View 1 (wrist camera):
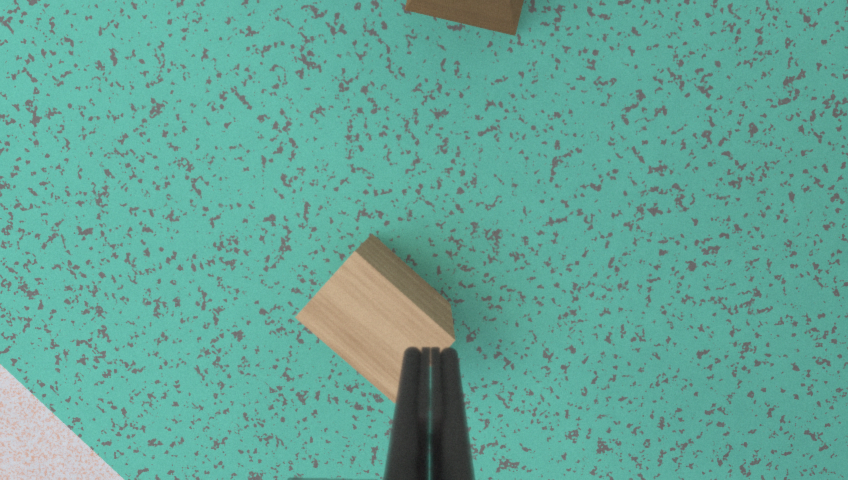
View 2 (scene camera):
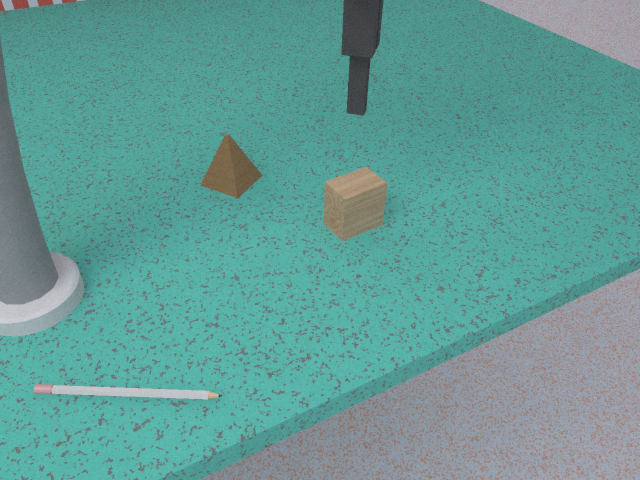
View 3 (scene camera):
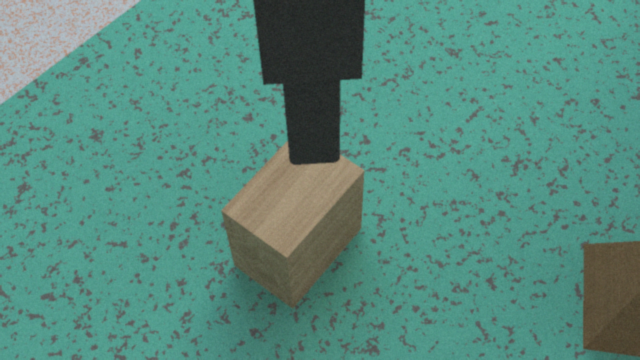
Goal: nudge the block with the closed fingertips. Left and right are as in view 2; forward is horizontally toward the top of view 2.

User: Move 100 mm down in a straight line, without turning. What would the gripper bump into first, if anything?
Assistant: The block
